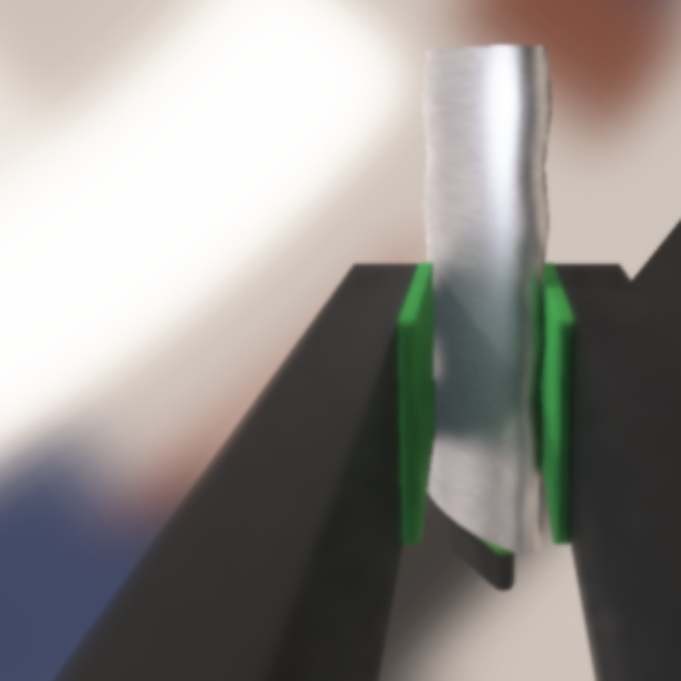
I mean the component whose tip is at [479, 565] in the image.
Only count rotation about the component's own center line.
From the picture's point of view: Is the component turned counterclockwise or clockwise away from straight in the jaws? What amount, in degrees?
31° counterclockwise

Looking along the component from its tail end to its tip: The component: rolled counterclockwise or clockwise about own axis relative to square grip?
counterclockwise

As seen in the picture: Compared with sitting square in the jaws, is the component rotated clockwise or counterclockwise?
counterclockwise

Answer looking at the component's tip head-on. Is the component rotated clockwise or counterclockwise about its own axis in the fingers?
clockwise
